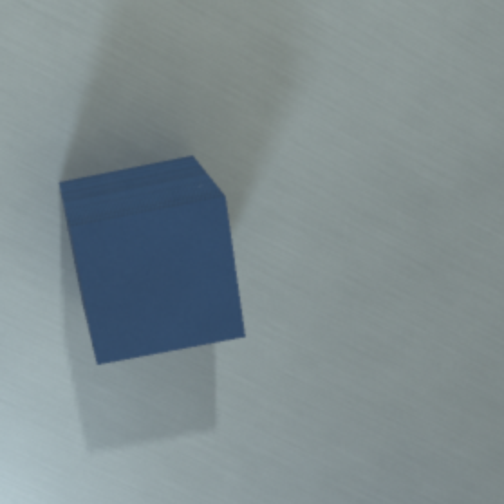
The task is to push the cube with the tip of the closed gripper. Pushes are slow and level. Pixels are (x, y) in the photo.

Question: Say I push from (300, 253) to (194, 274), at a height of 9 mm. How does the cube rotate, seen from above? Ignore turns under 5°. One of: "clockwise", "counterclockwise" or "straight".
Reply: clockwise
